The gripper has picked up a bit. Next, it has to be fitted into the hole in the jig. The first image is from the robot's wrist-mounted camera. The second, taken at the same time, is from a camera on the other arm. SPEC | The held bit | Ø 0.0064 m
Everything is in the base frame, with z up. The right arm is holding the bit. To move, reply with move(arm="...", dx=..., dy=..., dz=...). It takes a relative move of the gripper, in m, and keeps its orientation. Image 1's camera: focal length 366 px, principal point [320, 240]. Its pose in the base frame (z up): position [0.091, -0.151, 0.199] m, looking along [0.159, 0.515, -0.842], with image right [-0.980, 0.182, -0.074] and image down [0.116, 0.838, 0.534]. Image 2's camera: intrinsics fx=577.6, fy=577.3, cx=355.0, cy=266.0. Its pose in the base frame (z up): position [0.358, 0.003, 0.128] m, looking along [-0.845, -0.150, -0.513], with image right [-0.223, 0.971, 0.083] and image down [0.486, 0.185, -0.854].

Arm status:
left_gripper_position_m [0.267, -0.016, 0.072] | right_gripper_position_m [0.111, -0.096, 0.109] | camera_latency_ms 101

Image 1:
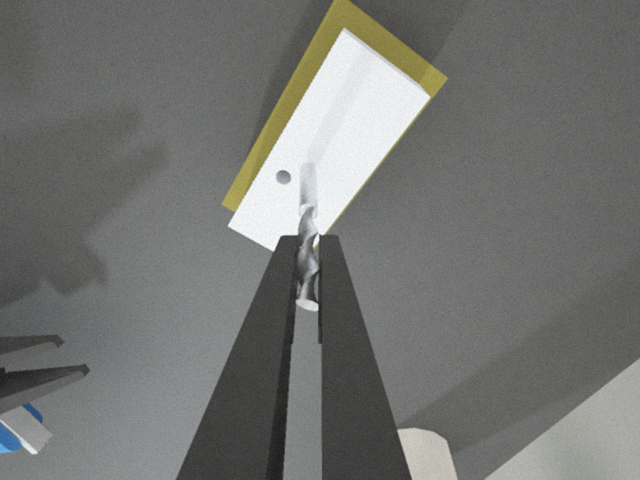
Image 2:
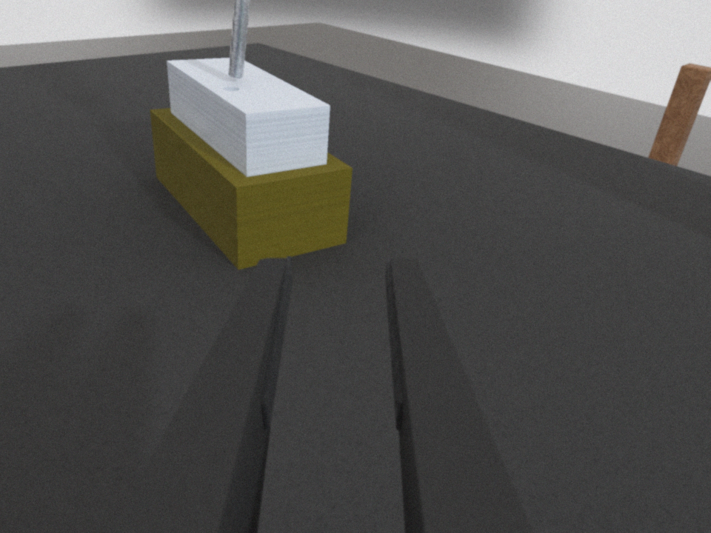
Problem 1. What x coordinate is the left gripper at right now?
0.267
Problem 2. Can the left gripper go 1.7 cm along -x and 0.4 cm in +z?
move(arm="left", dx=-0.017, dy=0.000, dz=0.004)
